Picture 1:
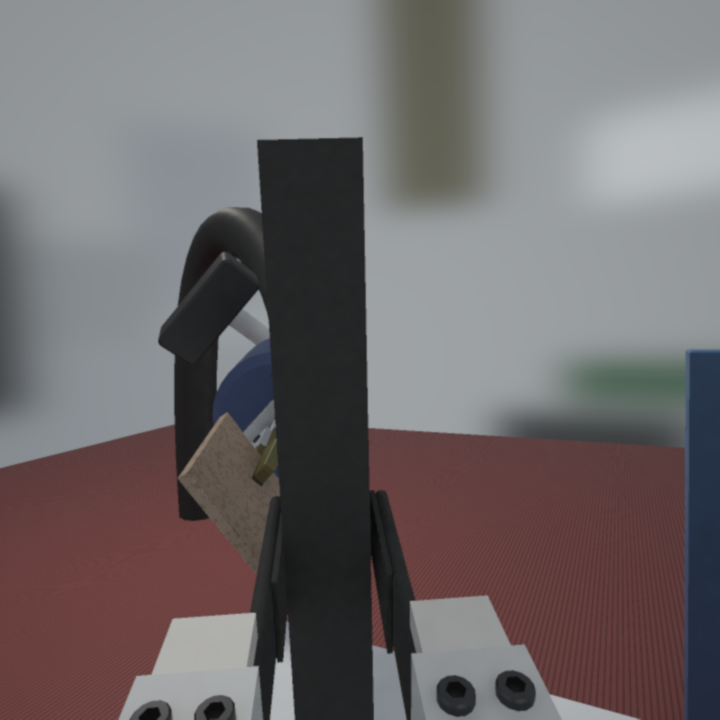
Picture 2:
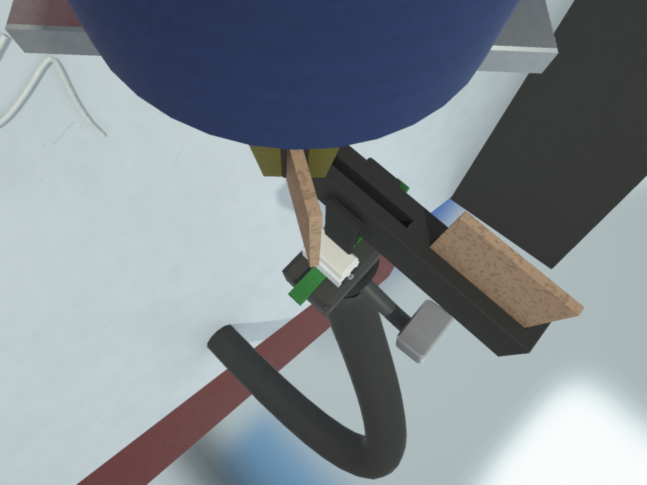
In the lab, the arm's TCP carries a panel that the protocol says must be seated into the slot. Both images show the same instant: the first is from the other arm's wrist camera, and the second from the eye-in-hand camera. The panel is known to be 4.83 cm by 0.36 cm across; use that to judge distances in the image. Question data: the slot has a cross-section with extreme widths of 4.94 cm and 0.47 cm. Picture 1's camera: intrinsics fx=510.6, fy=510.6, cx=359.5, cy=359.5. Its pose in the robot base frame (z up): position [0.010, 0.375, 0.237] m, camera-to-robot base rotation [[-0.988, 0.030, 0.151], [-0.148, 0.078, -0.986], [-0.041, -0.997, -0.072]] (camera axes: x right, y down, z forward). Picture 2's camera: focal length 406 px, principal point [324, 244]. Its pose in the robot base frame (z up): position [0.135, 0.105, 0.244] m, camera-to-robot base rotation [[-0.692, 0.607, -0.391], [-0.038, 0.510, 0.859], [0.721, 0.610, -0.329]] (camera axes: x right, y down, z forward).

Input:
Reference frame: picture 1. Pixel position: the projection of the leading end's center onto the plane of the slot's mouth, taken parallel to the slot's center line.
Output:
[227, 551]
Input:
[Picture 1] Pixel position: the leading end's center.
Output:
[233, 538]
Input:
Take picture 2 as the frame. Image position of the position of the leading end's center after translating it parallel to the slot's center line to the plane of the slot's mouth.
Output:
[298, 215]
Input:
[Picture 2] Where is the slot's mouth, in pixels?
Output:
[365, 186]
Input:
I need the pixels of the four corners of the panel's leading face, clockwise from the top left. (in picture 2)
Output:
[280, 157], [288, 155], [319, 265], [310, 267]
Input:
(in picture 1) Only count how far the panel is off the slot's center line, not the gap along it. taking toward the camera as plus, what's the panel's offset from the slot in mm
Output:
-19.5 mm
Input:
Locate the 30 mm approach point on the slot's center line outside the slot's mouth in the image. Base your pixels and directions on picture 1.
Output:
[337, 466]
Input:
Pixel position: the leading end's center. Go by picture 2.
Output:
[298, 209]
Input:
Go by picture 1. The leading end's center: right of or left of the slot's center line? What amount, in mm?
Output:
left, 24.9 mm
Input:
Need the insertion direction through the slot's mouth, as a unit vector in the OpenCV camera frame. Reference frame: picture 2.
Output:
[-0.07, 0.32, 0.95]
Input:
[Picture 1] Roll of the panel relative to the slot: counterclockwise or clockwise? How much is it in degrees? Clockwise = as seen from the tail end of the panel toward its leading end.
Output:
clockwise, 32°
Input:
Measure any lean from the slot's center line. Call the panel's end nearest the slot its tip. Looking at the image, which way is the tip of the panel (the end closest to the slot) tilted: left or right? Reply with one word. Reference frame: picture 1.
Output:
right
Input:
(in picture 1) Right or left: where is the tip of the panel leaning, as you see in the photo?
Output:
right
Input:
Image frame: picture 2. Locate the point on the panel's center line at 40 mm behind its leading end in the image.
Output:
[294, 159]
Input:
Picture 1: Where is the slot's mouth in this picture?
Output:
[331, 514]
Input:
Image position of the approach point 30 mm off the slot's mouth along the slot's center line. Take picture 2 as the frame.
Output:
[379, 148]
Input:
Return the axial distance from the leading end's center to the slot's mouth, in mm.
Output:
6.5 mm
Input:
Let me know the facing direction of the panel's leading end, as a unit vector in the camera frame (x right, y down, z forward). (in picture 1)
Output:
[0.04, 0.23, -0.97]
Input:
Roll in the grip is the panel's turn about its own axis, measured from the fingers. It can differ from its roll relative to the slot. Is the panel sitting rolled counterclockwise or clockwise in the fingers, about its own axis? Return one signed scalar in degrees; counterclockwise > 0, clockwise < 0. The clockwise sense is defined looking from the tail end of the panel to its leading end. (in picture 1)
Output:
14
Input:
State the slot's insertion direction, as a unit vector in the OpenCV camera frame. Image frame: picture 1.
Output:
[-0.01, 0.24, -0.97]
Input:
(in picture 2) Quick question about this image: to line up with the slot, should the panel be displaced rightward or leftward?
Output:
It should be displaced rightward.
